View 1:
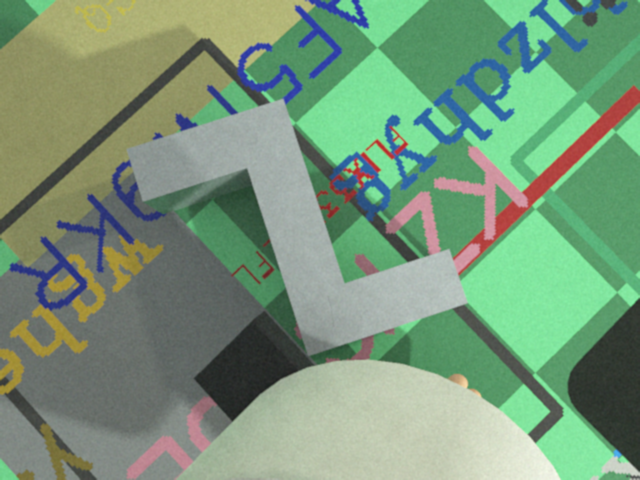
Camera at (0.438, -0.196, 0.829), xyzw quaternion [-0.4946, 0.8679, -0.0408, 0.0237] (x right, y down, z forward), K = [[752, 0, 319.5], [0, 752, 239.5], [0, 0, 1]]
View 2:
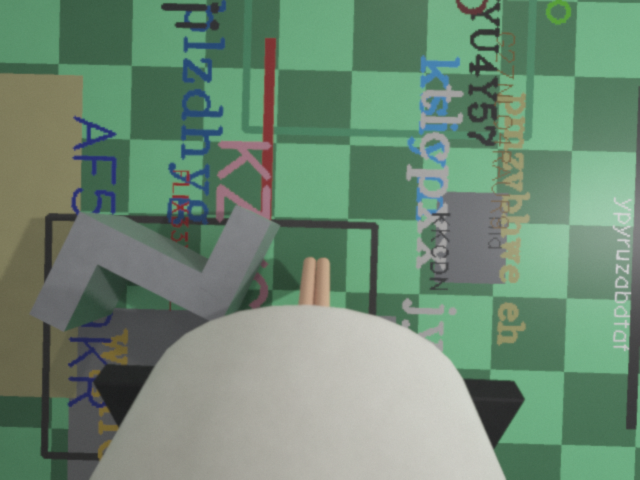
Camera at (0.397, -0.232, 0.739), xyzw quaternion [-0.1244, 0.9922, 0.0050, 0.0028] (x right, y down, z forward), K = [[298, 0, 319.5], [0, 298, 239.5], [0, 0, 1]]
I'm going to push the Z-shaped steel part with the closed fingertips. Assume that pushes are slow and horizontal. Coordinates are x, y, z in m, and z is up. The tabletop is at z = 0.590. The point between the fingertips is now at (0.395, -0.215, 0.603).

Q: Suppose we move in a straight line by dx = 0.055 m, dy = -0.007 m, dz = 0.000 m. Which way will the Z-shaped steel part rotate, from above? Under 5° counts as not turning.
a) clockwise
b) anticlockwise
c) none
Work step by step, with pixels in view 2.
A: The push goes from (316, 273) to (203, 229).
In view 2, it goes mostly left.
The center of mass is at (167, 265).
The push's line passes above the center of mass.
Pushing left, above the center of mass, turns it counterclockwise.
Answer: b

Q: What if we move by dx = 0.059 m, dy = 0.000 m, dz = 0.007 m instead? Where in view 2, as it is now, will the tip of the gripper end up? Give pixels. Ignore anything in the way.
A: (183, 242)

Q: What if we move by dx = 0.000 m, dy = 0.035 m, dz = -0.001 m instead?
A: (297, 346)
